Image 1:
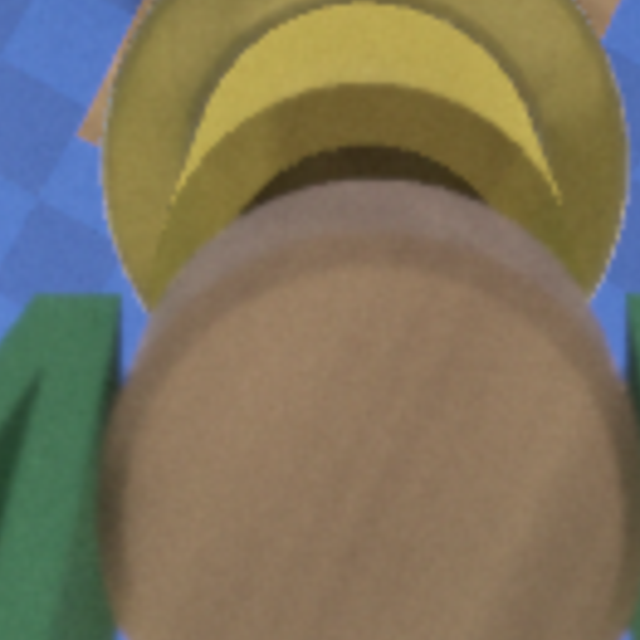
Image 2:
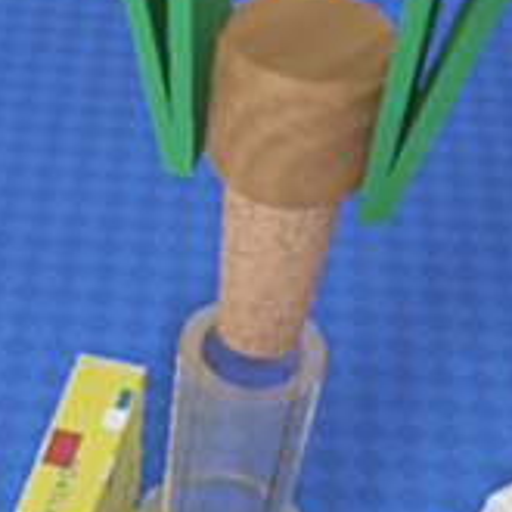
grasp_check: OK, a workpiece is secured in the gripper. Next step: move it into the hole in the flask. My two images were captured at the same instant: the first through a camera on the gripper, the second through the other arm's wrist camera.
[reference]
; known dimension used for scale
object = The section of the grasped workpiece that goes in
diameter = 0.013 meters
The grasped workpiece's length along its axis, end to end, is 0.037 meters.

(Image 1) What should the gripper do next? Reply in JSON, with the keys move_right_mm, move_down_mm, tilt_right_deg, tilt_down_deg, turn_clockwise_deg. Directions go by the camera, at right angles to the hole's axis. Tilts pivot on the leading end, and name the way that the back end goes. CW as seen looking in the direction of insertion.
{"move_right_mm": -0.3, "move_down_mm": 0.3, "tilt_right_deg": 0, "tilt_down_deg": 0, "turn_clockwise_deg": 0}
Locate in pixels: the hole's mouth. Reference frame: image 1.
(366, 300)
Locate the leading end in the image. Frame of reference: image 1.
(373, 310)
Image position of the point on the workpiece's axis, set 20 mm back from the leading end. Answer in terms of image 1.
(373, 406)
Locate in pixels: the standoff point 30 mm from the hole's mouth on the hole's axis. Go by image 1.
(368, 452)
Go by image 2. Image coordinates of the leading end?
(259, 326)
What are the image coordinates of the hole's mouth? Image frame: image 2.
(252, 349)
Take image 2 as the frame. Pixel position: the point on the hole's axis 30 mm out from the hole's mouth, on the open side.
(290, 139)
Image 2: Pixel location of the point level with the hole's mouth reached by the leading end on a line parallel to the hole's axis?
(255, 349)
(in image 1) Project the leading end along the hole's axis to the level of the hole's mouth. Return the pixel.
(373, 294)
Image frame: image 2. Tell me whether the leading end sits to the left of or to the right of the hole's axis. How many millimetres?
0.3 mm right
